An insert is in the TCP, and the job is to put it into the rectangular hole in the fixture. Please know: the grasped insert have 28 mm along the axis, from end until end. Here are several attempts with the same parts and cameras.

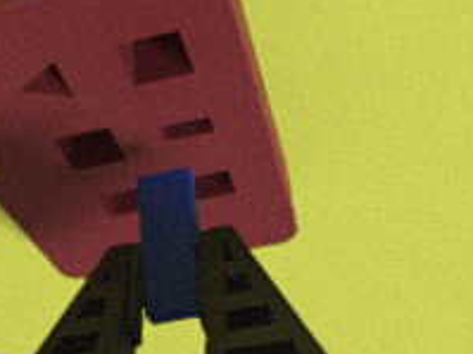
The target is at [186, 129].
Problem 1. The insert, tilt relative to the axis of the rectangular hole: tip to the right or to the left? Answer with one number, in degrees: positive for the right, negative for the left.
-1
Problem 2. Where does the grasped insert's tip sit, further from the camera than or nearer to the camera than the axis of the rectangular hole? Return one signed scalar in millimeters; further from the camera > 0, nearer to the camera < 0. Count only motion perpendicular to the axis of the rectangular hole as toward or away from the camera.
-0.4
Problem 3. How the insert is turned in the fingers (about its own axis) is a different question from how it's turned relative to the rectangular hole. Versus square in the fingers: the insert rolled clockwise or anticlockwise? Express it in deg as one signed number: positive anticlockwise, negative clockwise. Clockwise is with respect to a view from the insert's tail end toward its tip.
0
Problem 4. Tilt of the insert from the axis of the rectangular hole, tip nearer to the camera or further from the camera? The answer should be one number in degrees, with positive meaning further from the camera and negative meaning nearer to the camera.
-1
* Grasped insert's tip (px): [165, 179]
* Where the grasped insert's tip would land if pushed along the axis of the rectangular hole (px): [162, 130]
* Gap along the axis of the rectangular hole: 11.7 mm

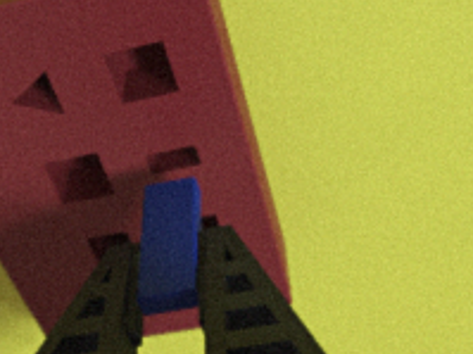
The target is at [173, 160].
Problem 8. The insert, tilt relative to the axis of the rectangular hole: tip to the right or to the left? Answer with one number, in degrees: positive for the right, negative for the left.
0
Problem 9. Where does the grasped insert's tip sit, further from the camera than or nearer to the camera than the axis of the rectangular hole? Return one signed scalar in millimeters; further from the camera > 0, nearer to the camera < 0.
0.0
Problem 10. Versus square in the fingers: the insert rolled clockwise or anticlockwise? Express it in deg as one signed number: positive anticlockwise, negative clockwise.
0
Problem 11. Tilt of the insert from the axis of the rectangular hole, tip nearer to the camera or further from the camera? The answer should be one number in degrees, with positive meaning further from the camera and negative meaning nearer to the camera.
0
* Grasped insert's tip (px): [172, 190]
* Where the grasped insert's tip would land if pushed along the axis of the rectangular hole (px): [173, 160]
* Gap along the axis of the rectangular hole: 9.2 mm

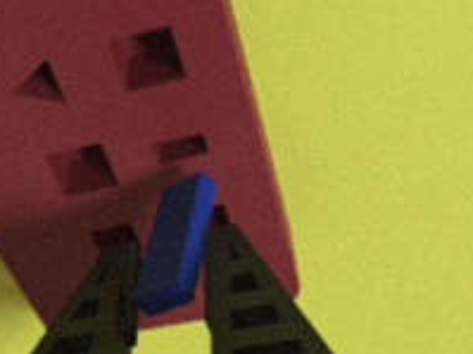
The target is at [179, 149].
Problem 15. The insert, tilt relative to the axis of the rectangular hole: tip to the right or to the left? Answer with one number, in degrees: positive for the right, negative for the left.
11
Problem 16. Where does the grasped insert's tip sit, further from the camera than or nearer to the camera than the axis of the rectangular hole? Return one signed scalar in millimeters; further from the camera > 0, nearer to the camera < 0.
4.6
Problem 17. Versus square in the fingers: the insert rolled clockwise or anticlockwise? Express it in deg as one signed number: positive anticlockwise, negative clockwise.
23
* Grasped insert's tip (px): [188, 188]
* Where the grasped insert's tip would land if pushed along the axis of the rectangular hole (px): [187, 166]
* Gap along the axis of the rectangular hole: 6.6 mm

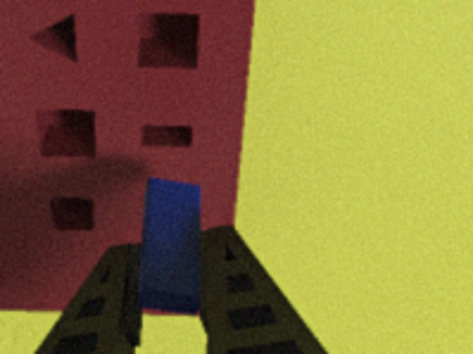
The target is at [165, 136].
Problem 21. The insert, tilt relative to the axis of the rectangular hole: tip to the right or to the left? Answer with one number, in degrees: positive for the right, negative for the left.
0
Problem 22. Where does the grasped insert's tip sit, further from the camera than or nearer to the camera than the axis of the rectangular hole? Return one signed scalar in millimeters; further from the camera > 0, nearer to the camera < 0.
4.2
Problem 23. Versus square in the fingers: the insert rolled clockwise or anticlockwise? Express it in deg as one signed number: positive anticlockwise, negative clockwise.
-27
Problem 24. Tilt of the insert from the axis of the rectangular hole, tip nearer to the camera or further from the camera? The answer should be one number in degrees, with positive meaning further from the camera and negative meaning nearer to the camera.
-3
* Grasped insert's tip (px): [172, 190]
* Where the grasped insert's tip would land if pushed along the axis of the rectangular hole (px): [173, 152]
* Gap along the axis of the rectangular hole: 12.2 mm

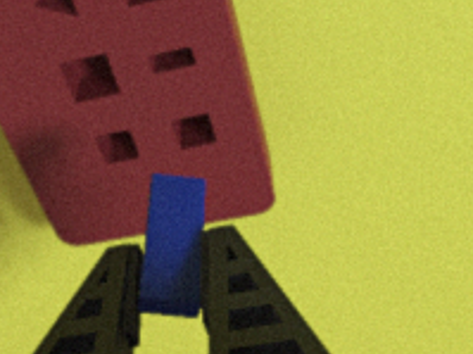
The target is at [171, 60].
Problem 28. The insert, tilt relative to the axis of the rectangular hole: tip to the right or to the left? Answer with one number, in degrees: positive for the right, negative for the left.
2
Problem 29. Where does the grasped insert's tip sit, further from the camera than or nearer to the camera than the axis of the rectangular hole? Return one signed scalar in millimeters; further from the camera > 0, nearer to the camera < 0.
0.4
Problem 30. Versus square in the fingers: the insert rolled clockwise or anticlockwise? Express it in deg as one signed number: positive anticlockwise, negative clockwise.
-21
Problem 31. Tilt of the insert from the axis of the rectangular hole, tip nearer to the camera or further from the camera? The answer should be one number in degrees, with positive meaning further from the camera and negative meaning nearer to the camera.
-7
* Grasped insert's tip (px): [177, 184]
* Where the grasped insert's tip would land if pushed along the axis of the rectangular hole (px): [179, 62]
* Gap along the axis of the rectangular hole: 43.2 mm

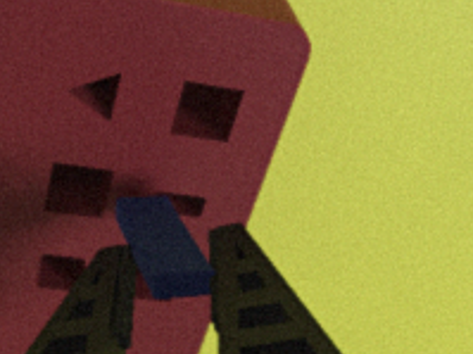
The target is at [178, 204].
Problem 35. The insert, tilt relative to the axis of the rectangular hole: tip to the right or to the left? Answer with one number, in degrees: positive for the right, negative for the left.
-12
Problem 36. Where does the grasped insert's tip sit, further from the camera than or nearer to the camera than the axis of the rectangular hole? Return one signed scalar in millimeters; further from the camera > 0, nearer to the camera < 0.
-2.2
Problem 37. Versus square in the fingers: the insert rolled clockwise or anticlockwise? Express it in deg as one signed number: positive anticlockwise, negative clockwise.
-22
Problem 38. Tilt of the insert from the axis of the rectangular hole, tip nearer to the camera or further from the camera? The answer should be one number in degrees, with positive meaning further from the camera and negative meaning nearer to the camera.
8
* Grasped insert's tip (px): [141, 208]
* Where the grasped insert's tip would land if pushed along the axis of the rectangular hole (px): [140, 201]
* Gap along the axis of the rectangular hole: 2.2 mm

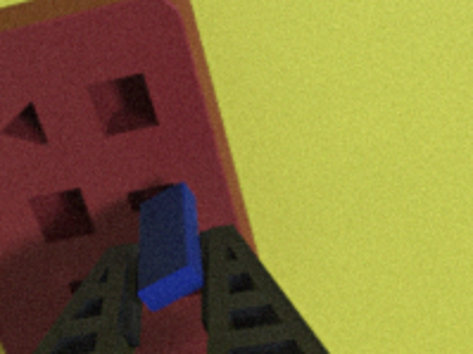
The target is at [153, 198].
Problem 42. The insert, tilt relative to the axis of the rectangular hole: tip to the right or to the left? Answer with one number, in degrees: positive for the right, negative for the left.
-5
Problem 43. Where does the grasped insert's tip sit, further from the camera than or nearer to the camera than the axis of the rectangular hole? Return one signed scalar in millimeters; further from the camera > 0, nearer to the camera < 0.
-4.3
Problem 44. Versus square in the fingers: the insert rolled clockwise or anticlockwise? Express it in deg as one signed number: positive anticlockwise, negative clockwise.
17
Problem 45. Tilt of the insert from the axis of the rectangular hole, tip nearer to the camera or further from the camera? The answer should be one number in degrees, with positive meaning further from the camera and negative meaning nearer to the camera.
2
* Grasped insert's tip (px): [167, 202]
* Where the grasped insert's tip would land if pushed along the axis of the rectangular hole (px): [170, 182]
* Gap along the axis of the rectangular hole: 7.4 mm

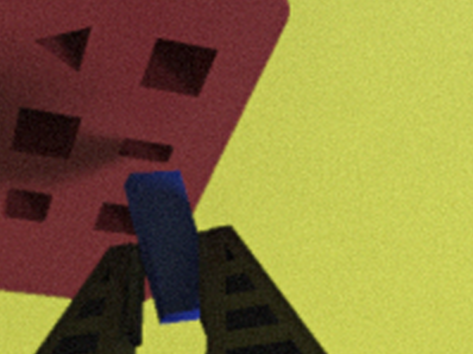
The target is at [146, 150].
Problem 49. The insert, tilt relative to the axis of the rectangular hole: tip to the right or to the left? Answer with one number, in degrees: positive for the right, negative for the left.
-10
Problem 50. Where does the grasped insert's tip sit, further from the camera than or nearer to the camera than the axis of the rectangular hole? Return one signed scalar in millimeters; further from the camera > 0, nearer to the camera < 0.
-2.4
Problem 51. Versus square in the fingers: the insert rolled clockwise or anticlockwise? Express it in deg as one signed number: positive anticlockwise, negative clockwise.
-34
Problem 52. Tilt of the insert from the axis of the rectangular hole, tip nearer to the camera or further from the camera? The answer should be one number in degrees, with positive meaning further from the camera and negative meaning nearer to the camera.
-14
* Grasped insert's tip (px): [151, 178]
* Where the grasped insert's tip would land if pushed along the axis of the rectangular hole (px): [149, 142]
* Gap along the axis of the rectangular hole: 9.9 mm
